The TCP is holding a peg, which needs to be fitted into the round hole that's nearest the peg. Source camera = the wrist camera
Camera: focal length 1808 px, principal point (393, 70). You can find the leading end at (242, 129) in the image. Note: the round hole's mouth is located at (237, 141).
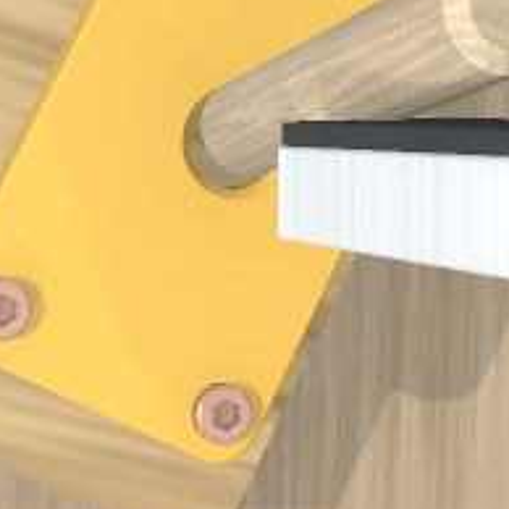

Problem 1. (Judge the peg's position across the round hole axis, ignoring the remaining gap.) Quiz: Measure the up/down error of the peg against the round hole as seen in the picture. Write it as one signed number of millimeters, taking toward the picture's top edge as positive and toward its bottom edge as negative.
+1 mm

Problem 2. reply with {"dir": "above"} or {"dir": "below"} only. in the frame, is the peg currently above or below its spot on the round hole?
{"dir": "above"}

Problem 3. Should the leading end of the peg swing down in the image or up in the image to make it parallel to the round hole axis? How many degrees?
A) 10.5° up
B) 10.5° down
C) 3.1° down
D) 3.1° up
A

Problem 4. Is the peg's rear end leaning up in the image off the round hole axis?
yes

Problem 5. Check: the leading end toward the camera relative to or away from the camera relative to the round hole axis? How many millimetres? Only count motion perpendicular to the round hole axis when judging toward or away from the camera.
toward, 1 mm

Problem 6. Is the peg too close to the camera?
Yes.

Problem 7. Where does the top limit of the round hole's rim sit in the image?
(242, 92)

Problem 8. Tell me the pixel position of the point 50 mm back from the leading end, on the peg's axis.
(442, 38)

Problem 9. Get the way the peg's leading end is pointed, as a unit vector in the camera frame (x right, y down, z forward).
[-0.41, 0.18, 0.89]

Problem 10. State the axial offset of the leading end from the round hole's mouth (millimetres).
4 mm

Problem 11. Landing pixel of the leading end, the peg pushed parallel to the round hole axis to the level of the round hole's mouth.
(231, 128)

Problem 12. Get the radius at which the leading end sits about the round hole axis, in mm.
2 mm
